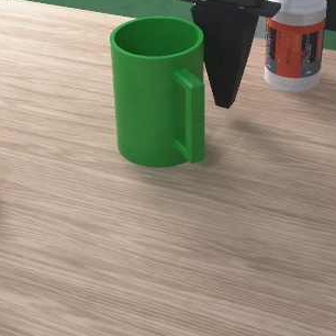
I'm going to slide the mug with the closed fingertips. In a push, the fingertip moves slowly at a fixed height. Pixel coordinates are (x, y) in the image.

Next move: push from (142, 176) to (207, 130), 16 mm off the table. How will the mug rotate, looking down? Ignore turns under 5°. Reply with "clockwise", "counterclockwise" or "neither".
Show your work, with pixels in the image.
In the image, it goes mostly right.
The center of mass is at (162, 101). Projected to the push's height, it's at (163, 129).
The push's line passes below the center of mass.
Pushing right, below the center of mass, turns it counterclockwise.
Answer: counterclockwise
